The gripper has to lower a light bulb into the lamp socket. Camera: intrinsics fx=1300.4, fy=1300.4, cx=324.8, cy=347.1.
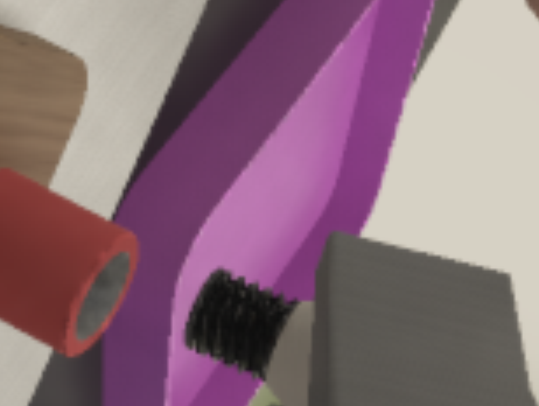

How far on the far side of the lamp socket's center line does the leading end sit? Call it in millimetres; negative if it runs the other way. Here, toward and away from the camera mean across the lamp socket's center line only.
2.4
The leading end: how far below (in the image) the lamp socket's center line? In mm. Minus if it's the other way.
-4.8
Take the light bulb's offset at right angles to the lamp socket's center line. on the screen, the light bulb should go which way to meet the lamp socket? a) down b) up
a
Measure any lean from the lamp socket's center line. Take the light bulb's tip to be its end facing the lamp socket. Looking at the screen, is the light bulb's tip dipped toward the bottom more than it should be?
Yes
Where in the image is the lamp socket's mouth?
[103, 296]
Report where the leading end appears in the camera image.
[202, 307]
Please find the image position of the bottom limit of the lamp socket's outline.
[79, 340]
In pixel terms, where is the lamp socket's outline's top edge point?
[126, 252]
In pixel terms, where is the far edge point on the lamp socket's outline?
[116, 302]
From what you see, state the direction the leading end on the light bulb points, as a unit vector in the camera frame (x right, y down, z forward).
[-0.91, -0.40, 0.14]
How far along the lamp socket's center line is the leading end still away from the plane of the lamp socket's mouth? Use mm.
11.7 mm
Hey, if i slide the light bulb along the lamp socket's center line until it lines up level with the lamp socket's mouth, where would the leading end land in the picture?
[125, 266]
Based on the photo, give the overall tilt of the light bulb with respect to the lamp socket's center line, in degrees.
4
